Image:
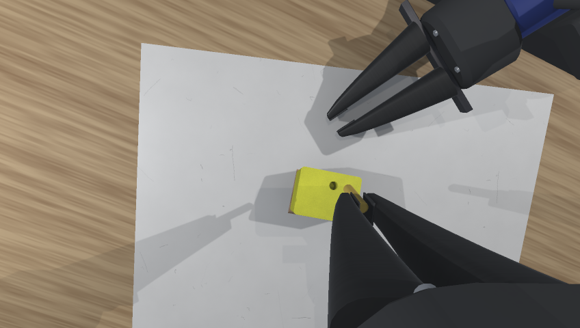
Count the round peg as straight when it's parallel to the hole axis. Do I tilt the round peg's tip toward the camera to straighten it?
Yes.
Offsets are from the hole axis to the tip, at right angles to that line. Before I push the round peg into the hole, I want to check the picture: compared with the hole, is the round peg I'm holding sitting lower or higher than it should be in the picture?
lower
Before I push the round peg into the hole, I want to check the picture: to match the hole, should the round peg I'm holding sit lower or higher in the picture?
higher
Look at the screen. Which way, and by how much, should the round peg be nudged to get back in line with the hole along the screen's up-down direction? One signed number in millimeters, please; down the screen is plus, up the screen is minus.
-3.6 mm
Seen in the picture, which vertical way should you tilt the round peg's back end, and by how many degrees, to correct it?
Up, 18°
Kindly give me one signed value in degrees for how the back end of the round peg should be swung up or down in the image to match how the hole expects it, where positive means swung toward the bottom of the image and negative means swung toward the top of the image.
-18°
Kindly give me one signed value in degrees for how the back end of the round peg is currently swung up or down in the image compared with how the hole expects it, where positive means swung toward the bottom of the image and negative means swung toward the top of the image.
+18°
